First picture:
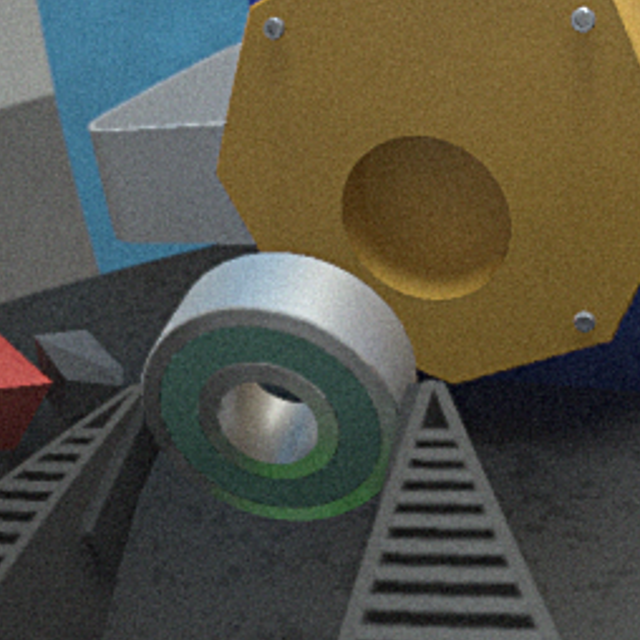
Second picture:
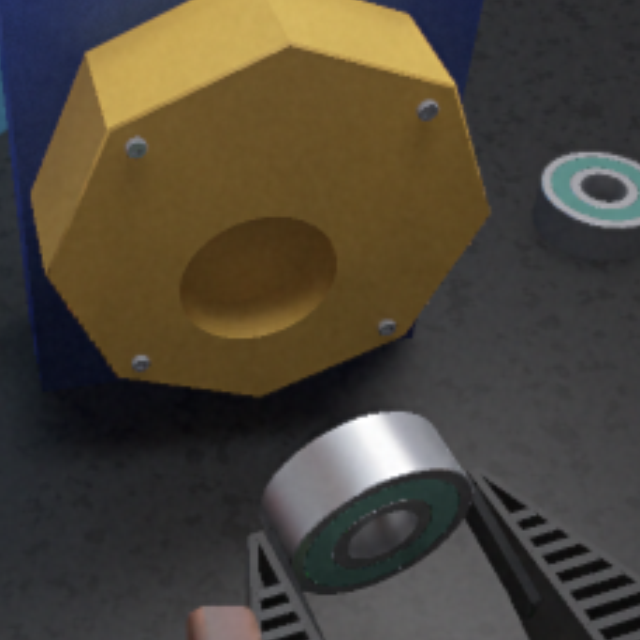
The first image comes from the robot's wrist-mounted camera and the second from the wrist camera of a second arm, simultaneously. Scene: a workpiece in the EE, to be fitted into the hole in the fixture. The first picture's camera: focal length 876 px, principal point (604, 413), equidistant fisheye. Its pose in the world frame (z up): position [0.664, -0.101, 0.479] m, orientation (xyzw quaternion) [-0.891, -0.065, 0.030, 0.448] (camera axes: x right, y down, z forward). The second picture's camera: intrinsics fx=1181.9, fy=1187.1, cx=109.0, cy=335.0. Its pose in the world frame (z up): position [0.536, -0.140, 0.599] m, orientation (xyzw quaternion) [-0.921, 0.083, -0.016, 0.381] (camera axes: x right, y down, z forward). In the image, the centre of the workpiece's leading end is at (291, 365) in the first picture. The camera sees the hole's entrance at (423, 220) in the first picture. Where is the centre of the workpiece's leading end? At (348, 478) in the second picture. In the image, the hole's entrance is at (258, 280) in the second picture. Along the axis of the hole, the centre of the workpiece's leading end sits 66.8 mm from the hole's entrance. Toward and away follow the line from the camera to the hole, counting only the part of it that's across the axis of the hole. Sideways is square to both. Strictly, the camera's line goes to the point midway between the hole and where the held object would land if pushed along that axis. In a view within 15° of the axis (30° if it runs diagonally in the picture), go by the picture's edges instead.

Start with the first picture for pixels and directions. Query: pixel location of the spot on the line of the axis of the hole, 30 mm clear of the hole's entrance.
(374, 285)
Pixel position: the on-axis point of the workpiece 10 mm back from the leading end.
(274, 406)
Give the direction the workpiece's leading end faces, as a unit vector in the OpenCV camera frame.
[-0.03, -0.63, 0.78]
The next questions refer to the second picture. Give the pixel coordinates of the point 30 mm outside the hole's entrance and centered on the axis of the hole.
(292, 368)
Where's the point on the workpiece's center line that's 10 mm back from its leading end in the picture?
(372, 518)
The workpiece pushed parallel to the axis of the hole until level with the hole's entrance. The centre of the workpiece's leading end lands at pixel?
(263, 261)
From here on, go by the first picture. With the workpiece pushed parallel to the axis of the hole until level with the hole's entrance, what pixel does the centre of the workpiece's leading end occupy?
(425, 195)
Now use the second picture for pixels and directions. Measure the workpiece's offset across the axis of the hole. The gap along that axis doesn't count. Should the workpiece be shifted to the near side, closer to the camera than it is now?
No
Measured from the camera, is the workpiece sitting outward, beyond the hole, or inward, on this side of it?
Inward
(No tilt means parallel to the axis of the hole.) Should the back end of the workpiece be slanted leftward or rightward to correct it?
It should be slanted leftward.
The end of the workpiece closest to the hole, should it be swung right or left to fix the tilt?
It should be swung right.
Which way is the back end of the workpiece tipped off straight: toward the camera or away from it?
The back end is tipped away from the camera.
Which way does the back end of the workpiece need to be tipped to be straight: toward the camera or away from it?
The back end needs to be tipped toward the camera.
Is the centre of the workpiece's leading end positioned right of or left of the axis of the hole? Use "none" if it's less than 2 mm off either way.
right
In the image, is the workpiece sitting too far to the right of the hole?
Yes
